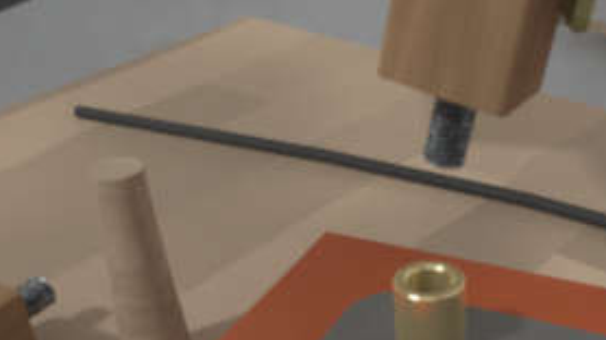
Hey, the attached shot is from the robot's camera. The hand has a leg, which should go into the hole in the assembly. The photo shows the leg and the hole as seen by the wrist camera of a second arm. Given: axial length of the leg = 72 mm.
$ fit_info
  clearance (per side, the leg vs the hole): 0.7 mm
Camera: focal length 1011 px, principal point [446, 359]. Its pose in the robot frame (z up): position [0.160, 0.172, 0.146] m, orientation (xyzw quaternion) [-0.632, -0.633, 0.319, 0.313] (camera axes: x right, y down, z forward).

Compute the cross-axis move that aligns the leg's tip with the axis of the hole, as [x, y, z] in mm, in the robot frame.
[-3.5, -3.1, 0.0]

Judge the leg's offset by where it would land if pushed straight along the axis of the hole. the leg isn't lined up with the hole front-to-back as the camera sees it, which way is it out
forward, toward the camera

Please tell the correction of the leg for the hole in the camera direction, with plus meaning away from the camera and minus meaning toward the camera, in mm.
+3.6 mm

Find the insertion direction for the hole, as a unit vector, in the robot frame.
[0.00, 0.00, -1.00]

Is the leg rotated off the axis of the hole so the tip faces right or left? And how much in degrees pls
13° left

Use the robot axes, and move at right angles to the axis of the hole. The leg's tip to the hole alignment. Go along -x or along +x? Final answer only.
-x

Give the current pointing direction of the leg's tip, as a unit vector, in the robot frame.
[0.08, -0.22, -0.97]

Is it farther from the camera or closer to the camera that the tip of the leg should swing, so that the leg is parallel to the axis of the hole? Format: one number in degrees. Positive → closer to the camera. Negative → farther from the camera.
-4

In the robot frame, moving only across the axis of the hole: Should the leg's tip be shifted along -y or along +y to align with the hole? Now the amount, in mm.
3.1 mm -y
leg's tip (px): [443, 161]
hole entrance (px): [429, 278]
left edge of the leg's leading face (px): [422, 157]
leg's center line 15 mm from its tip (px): [461, 81]
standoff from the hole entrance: 27.2 mm
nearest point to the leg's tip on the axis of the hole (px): [426, 153]
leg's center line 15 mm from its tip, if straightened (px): [442, 81]
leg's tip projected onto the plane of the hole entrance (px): [444, 288]
